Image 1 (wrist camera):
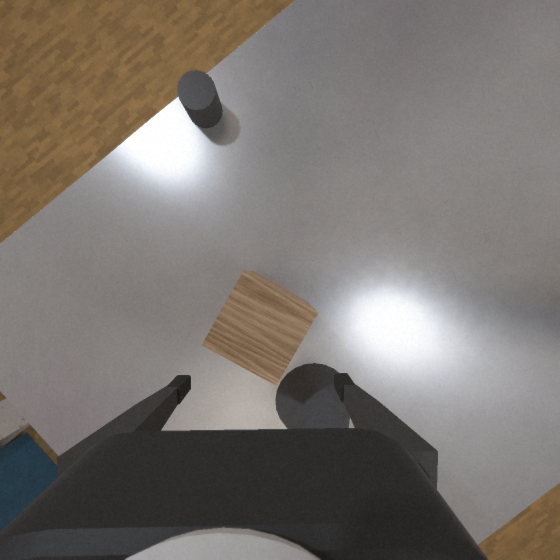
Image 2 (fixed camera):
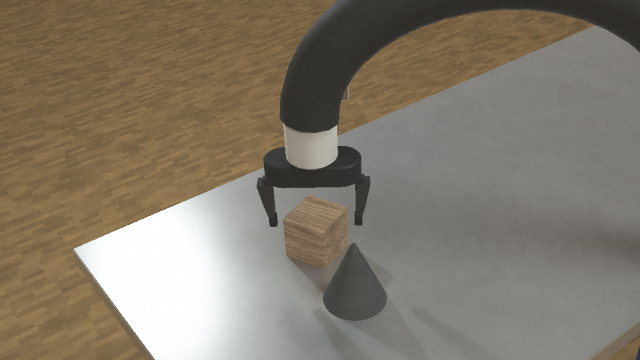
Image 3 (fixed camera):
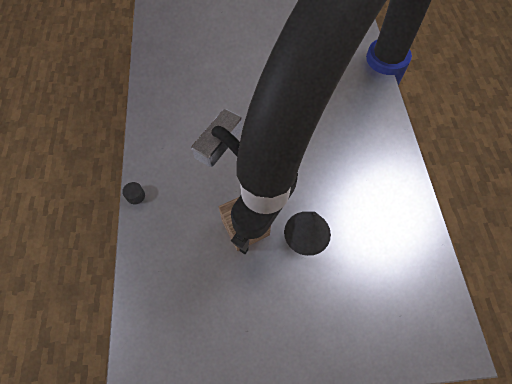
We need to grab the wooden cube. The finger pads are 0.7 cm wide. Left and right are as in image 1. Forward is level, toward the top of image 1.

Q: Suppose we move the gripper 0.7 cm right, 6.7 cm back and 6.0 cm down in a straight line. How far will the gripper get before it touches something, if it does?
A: About 4.5 cm
